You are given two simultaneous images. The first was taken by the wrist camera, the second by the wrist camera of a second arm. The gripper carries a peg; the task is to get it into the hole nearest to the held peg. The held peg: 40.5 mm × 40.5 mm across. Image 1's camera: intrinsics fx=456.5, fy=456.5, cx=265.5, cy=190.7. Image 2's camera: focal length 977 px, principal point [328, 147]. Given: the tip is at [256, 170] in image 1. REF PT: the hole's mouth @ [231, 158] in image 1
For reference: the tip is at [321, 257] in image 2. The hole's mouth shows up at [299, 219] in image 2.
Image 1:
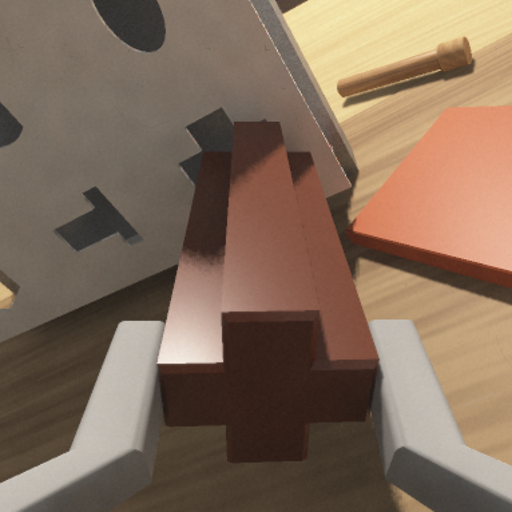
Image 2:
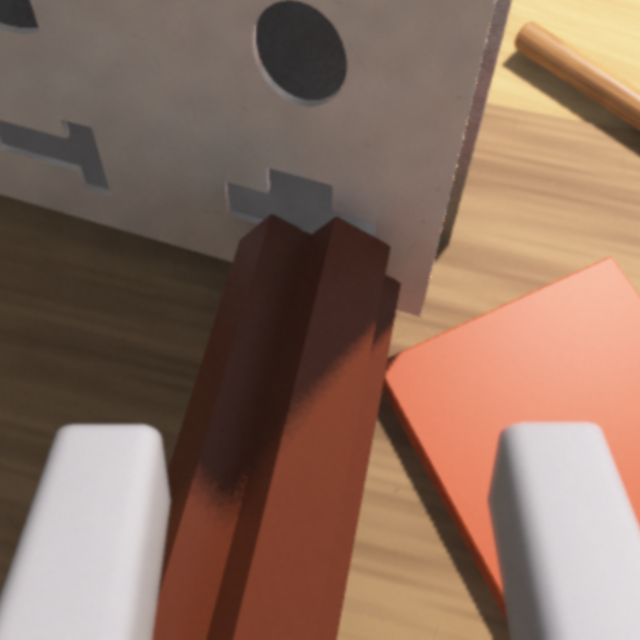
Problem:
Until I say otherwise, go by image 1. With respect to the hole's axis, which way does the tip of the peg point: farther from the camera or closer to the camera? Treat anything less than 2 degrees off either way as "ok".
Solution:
Farther

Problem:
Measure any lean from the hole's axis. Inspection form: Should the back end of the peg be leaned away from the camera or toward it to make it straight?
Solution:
The back end should be leaned 6° away from the camera.

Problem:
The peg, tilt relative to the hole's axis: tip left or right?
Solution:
Left

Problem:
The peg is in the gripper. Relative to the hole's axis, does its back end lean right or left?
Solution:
Right

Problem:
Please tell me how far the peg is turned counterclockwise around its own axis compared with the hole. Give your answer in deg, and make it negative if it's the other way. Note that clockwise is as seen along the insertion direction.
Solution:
-30

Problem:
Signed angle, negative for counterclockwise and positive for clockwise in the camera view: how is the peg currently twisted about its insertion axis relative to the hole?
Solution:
30°
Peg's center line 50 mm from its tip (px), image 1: [260, 241]
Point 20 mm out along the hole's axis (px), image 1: [226, 185]
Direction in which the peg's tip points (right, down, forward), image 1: [-0.04, -0.45, 0.89]
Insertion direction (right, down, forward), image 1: [0.01, -0.54, 0.84]
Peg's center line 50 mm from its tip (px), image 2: [277, 437]
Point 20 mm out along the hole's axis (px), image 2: [274, 284]
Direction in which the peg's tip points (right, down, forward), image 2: [0.20, -0.76, 0.62]
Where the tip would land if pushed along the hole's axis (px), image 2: [327, 240]
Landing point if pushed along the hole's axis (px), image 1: [257, 163]

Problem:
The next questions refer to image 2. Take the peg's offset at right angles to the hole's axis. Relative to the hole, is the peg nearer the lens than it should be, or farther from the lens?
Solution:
Farther

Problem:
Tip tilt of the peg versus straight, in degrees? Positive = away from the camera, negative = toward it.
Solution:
+5°

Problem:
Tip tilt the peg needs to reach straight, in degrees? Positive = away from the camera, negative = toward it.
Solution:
-5°
